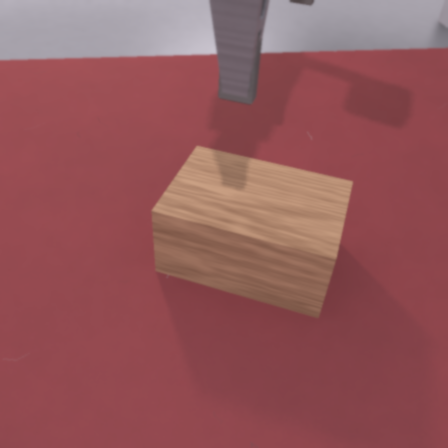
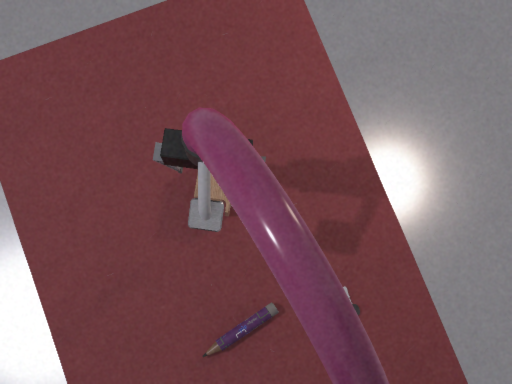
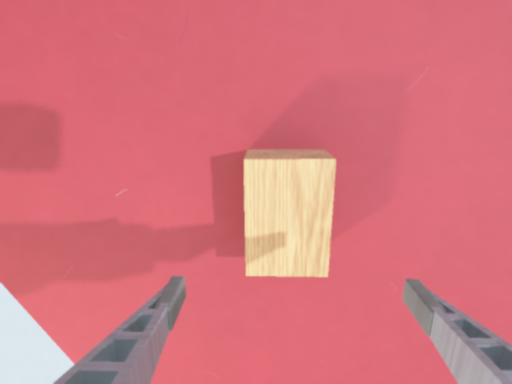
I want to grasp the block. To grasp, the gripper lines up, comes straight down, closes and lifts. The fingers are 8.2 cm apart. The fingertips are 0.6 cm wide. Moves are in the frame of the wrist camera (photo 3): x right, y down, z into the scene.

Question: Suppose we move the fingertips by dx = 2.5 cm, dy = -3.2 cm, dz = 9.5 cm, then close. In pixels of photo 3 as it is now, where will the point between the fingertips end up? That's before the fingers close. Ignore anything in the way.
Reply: (311, 198)

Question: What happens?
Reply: A finger hits the block on the way in.

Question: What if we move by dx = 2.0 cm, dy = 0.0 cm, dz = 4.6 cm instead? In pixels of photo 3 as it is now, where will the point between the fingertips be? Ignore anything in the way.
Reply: (320, 260)

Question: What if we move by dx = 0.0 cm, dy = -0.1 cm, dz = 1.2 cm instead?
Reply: (289, 276)

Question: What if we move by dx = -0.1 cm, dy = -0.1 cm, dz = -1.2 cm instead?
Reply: (294, 297)

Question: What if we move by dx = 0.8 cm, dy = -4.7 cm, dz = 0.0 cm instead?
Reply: (313, 163)
